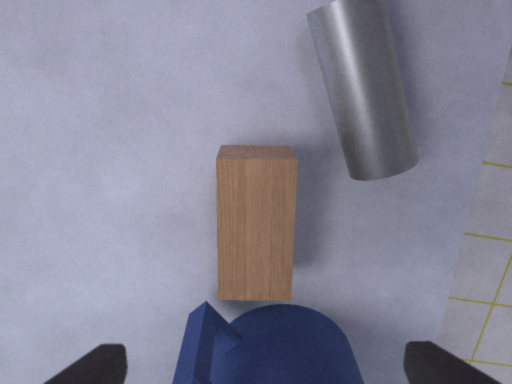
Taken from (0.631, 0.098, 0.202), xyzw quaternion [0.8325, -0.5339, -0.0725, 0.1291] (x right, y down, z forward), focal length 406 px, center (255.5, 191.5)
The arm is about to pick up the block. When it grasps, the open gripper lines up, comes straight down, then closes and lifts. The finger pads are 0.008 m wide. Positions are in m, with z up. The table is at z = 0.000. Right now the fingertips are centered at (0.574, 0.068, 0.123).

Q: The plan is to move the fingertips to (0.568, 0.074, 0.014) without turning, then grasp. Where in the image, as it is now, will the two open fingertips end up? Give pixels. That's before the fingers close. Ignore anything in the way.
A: (174, 212) and (306, 212)

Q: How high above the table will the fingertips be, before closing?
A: 0.014 m

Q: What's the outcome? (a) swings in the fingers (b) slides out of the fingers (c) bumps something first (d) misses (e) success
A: e

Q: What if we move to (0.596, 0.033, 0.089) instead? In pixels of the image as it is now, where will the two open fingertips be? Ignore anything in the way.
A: (289, 267) and (497, 266)

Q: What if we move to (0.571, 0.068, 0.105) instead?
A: (141, 323) and (374, 321)

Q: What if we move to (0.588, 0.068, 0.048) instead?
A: (192, 203) and (354, 202)

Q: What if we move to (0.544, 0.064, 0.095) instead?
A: (130, 374) and (333, 372)

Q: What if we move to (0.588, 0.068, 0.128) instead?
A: (141, 326) and (445, 323)
